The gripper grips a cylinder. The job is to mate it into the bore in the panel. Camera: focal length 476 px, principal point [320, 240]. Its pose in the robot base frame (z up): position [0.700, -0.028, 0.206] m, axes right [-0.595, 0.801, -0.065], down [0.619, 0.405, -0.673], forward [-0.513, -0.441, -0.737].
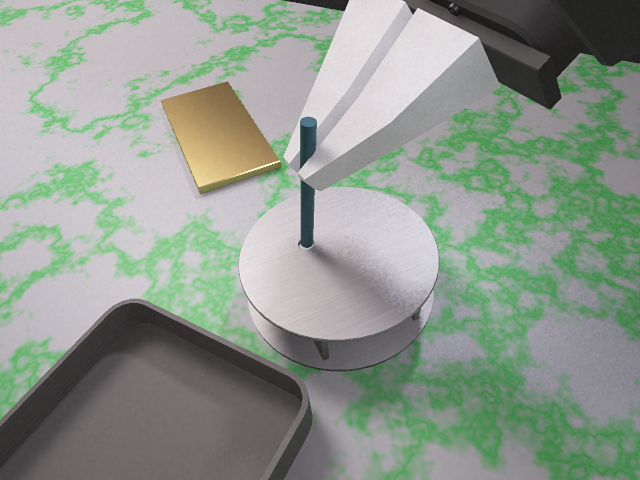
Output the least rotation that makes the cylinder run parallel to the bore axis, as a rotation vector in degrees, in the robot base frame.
[6, 1, 0]

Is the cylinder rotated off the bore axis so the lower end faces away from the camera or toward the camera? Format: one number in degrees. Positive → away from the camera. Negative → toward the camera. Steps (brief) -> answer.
If it were straight, the cylinder would be seen about 42° from end-on
It's seen about 39° from end-on
Its rear end leans 42 - 39 = 3° toward the camera, so its lower end points away from the camera
=> 3

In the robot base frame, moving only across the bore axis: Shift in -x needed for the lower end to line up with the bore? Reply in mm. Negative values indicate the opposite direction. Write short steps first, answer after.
Move right ≈ -0.4 mm, along [-0.68, 0.73, 0.00]
Move away from the camera ≈ 0.0 mm, along [-0.73, -0.68, 0.00]
x: -0.4 × -0.68 + 0.0 × -0.73 = 0.3 mm
=> -0.3

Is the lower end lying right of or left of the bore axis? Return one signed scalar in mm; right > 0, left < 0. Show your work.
Lower end at [306, 242], bore at [306, 243]
Gap along the axis ≈ 0.5 mm
Pushed straight in, it lands at [306, 243]
Its miss has a component of 0.7 px right
Scale that way ≈ 1.98 px/mm
Offset = 0.7 / 1.98 = 0.4 mm
=> 0.4

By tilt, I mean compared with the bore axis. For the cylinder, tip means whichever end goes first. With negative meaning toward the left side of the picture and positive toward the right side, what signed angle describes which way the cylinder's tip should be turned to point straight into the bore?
+5°

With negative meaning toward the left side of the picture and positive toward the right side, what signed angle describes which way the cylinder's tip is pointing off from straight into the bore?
-5°

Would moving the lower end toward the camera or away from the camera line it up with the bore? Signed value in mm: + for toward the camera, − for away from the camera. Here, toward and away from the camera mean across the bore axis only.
0.0

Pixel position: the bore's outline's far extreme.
[305, 238]

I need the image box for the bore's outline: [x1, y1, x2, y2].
[299, 238, 313, 249]

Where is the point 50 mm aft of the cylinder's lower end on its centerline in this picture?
[307, 168]

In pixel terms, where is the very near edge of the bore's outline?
[306, 249]

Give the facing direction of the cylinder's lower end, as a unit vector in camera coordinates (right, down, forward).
[-0.03, 0.64, 0.77]

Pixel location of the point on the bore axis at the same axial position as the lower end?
[306, 243]

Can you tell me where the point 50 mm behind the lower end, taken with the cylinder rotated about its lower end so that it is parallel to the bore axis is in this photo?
[296, 164]

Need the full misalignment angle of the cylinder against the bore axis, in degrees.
6°
